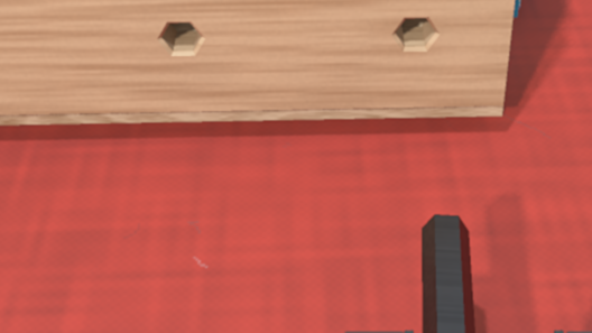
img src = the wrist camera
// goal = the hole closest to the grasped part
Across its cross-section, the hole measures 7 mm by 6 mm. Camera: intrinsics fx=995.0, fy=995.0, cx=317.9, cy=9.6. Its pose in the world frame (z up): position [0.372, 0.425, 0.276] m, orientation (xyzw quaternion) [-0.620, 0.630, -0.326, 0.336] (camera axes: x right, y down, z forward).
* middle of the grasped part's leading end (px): [445, 227]
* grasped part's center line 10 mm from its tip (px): [447, 286]
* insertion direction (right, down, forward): [-0.01, -0.56, 0.83]
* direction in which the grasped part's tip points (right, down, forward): [0.08, -0.55, 0.83]
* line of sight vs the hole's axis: 36.0 deg
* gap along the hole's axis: 0.0448 m
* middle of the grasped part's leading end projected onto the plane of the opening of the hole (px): [415, 33]
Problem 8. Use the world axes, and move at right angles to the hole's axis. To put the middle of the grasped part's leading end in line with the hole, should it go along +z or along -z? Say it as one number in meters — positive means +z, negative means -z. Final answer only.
-0.0003
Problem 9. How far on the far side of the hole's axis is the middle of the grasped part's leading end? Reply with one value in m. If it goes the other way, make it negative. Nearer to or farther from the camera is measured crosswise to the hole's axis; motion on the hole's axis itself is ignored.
-0.0003
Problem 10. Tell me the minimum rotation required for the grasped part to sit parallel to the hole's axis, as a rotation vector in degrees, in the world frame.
[0, 0, 5]
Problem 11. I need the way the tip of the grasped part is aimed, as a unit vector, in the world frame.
[1.00, -0.08, -0.01]
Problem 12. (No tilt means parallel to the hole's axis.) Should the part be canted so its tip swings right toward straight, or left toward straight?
Left
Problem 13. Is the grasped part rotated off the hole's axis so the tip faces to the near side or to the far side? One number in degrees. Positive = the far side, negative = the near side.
+1.2
